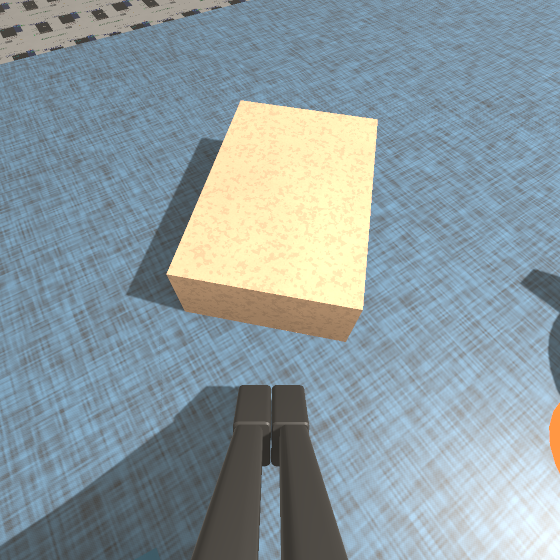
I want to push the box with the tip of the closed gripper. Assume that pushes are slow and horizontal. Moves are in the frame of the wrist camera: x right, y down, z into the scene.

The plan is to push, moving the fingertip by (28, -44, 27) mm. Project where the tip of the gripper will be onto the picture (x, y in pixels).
(339, 278)

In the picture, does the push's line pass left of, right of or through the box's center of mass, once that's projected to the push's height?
Right of it

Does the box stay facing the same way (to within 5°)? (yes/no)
no

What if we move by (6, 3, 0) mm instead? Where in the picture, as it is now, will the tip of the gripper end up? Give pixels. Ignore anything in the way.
(287, 412)
